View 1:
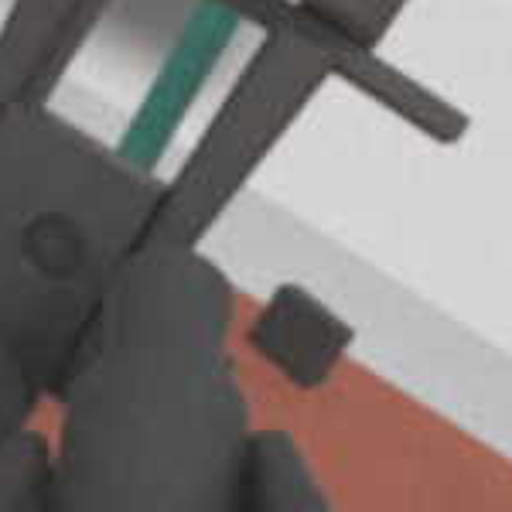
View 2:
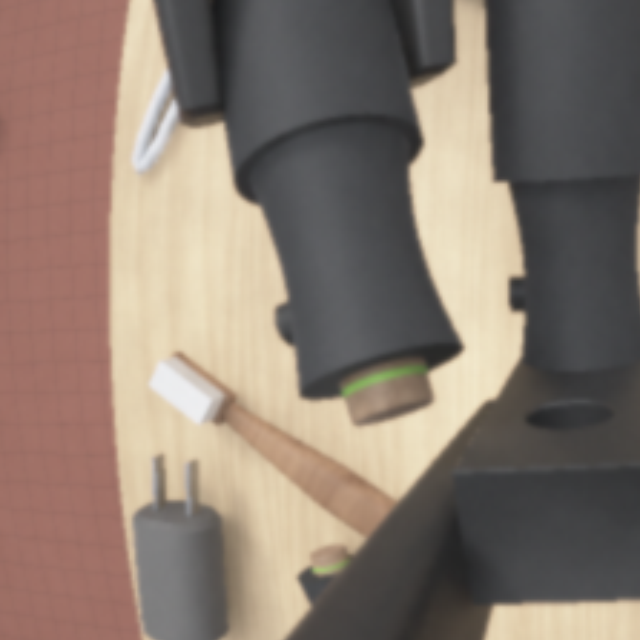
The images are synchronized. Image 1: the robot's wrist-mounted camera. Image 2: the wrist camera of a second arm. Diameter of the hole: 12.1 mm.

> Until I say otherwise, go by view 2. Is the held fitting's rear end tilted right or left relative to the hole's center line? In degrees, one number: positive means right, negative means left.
-11
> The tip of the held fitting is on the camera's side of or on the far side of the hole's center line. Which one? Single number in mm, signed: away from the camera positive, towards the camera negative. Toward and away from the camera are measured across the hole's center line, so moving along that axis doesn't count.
-2
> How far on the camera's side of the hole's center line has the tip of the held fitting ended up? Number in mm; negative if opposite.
2
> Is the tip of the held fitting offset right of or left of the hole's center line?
left
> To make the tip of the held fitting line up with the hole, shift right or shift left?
right
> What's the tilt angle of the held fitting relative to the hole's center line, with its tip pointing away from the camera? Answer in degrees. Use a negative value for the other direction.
-23
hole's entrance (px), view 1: [52, 247]
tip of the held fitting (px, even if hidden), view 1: [170, 283]
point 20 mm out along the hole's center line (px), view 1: [23, 261]
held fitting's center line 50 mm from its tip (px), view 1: [150, 483]
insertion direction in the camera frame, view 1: [0.06, -0.24, 0.97]
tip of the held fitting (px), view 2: [394, 413]
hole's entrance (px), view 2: [569, 414]
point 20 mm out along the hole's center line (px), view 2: [558, 268]
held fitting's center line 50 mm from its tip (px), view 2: [313, 85]
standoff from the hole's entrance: 3 mm
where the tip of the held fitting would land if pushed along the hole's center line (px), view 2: [397, 436]
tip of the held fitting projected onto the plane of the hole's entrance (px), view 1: [172, 281]
